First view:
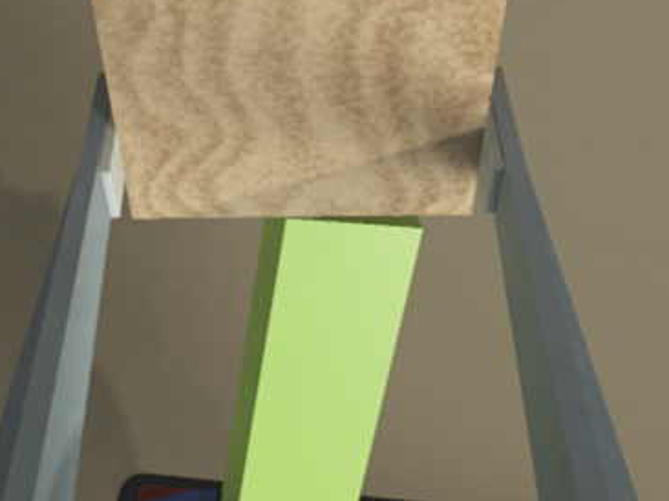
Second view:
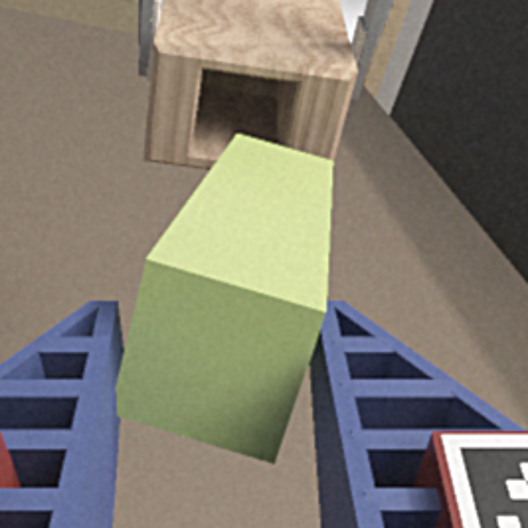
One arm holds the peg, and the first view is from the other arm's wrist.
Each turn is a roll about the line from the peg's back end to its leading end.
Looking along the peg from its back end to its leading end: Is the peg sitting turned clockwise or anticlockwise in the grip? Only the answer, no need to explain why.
Clockwise
